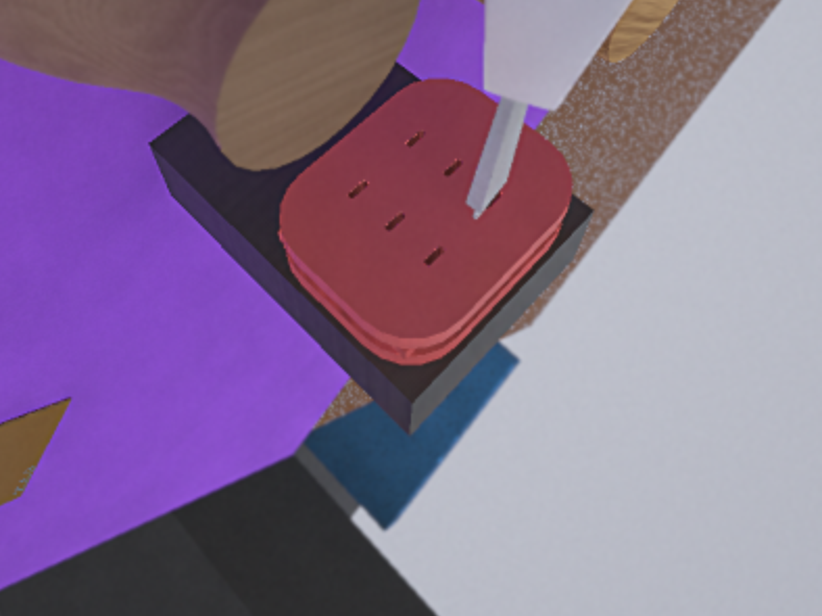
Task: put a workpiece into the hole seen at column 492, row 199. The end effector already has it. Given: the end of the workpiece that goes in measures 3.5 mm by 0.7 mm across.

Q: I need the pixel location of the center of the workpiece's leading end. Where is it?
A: x=479, y=213
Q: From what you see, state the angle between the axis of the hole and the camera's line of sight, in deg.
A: 30°
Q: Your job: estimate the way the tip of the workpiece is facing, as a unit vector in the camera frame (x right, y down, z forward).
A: [0.00, 0.54, 0.84]
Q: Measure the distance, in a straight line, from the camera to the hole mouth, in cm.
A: 14.3 cm
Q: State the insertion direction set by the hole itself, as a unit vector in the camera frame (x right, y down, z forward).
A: [0.04, 0.58, 0.82]
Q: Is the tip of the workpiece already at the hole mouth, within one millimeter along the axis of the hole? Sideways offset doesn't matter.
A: No
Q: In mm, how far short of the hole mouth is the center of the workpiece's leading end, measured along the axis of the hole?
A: 6.6 mm
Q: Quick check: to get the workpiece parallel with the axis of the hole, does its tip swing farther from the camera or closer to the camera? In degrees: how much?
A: Closer, 2°
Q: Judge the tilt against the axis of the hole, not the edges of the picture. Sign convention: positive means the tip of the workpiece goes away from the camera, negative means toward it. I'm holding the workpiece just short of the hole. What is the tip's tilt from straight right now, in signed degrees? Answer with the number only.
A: 2
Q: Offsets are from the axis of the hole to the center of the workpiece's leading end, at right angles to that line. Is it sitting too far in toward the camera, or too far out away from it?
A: Too far in toward the camera
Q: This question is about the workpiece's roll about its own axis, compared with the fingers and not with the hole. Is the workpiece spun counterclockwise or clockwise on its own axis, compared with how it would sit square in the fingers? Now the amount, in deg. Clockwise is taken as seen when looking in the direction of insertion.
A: Clockwise, 19°
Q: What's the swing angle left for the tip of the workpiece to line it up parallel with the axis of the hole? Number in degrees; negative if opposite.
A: -3
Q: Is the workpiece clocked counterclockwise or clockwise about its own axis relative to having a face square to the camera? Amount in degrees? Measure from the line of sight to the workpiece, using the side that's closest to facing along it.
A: Clockwise, 19°
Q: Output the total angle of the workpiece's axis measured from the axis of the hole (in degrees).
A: 3°
